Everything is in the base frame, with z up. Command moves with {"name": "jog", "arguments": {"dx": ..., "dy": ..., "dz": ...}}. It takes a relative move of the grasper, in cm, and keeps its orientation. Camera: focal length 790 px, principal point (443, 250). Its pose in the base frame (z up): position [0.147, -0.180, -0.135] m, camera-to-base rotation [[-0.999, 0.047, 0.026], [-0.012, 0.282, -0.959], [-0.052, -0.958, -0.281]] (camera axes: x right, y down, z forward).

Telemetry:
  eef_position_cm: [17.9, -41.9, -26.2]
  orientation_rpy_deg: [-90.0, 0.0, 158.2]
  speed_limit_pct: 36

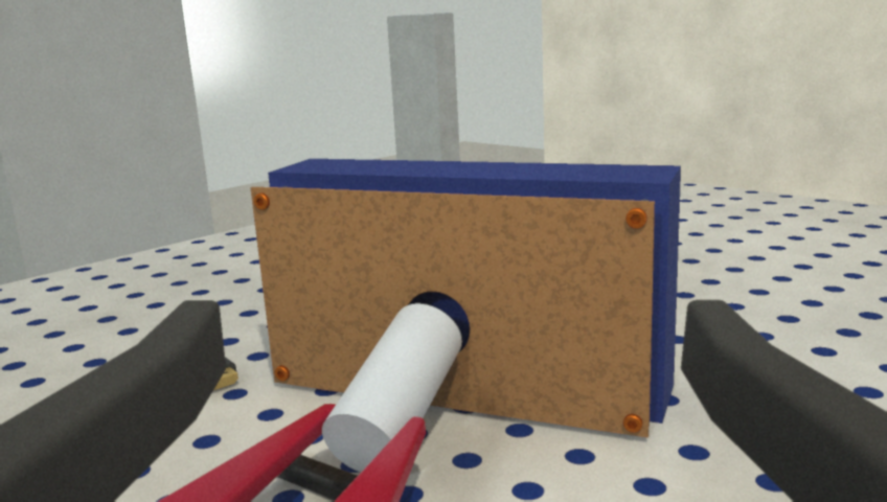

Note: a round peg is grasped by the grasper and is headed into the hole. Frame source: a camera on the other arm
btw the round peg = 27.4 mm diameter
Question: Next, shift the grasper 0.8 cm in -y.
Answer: {"name": "jog", "arguments": {"dx": 0.0, "dy": -0.8, "dz": 0.0}}

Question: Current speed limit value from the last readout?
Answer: 36%
